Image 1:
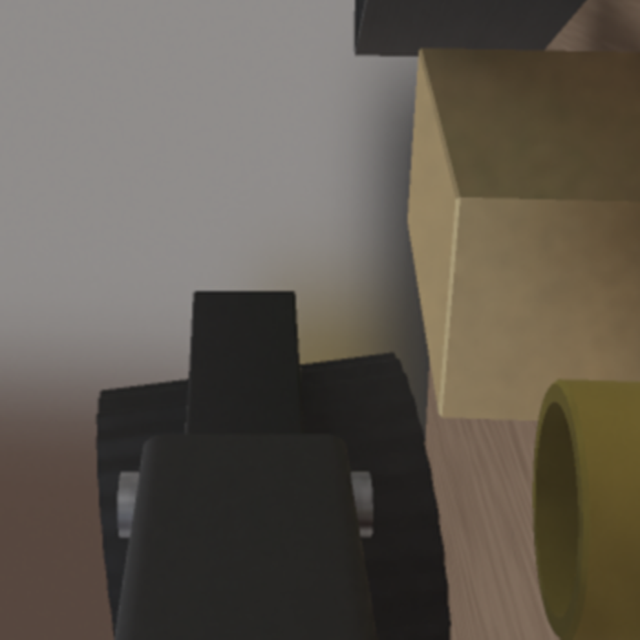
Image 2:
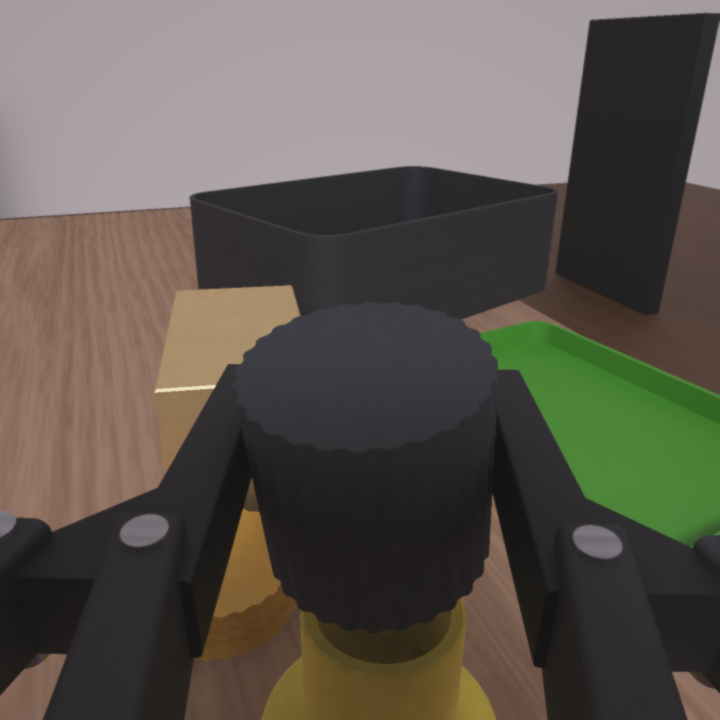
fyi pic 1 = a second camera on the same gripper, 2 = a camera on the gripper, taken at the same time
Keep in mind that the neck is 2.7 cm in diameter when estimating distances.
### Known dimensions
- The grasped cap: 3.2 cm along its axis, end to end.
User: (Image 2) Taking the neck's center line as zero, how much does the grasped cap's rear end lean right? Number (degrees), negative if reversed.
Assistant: -4
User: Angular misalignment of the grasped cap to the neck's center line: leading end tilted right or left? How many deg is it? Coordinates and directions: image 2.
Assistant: right, 4°
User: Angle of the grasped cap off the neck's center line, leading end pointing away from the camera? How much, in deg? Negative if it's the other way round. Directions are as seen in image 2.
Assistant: 9
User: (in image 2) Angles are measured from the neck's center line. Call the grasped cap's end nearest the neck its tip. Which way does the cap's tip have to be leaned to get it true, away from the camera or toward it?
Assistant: Toward
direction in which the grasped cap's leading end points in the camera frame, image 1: [0.99, -0.13, 0.02]
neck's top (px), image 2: (383, 607)
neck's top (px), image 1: (555, 507)
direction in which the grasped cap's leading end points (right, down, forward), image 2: [0.07, 0.83, 0.55]
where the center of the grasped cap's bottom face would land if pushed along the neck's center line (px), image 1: (553, 514)
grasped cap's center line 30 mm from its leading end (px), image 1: (134, 546)
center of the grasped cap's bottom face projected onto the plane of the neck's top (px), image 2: (376, 607)
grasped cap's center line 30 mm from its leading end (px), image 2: (365, 375)
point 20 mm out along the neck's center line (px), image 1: (364, 500)
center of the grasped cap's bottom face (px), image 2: (378, 535)
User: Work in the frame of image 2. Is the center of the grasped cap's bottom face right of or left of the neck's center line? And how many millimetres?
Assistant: left, 1.1 mm
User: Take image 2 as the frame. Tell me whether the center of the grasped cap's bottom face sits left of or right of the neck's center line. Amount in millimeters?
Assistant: left, 1.1 mm
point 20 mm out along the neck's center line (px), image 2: (386, 507)
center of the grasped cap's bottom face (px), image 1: (414, 509)
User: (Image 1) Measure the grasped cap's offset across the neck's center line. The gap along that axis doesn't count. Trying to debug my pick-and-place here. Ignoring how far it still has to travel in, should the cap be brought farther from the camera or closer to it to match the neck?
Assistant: Closer
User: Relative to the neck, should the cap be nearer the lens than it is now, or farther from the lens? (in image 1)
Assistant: Nearer
